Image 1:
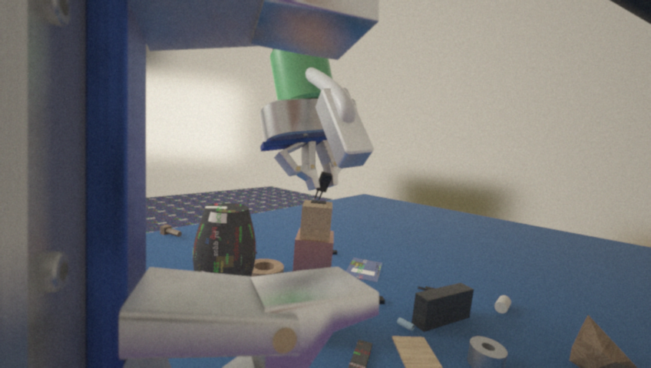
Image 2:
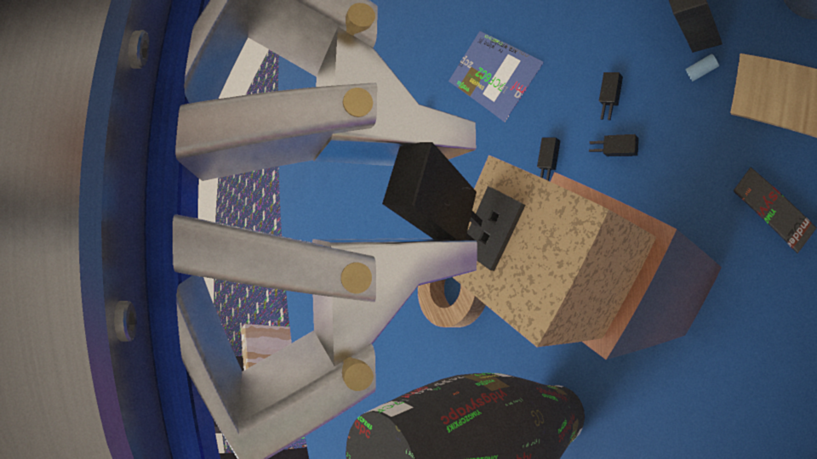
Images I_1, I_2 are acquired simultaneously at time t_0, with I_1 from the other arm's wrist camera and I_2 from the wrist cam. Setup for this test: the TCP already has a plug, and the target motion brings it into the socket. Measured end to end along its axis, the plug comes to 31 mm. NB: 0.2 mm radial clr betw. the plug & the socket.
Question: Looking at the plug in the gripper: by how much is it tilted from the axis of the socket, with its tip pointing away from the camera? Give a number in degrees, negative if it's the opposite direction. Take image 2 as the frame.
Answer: 17

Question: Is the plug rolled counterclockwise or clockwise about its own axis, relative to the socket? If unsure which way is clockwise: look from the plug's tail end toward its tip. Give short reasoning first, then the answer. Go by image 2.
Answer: Across its tip, its midline runs from [472, 248] to [479, 220]
Matched to the socket, that would run from [467, 246] to [484, 221]
So it's rolled about 23° counterclockwise
=> counterclockwise

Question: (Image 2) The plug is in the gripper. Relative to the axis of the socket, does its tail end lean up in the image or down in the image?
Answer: up

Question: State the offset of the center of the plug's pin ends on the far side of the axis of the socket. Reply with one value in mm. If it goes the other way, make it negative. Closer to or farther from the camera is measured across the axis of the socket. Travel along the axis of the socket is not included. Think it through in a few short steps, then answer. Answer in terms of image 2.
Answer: Image 2: tip at [476, 234], socket at [489, 227]
Image 1: tip at [316, 199], socket at [318, 201]
Let g be the gap along the axis, d the offset away from image 2's camera, and s the offset downward in image 2
s ≈ 2.2 mm
In image 2 it looks 2.4 mm out along the axis: 0.65 g + 0.76 d - 0.01 s = 2.4
In image 1 it looks 2.3 mm out along the axis: 0.98 g + 0.19 d - 0.04 s = 2.3
Solving: g = 2.2 mm, d = 1.3 mm
=> 1.3
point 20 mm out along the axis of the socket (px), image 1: [320, 182]
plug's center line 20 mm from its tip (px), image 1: [323, 182]
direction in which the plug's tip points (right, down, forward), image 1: [-0.36, 0.86, 0.35]
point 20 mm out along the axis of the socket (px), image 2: [422, 209]
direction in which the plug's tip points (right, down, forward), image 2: [0.49, 0.32, 0.81]
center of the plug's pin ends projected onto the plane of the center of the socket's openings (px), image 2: [482, 235]
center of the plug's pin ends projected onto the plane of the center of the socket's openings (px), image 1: [316, 201]
